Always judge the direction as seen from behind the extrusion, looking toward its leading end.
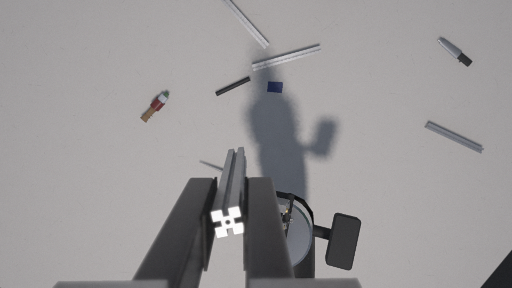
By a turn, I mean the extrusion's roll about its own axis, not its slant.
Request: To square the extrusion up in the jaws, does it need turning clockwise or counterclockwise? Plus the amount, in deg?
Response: 12° clockwise
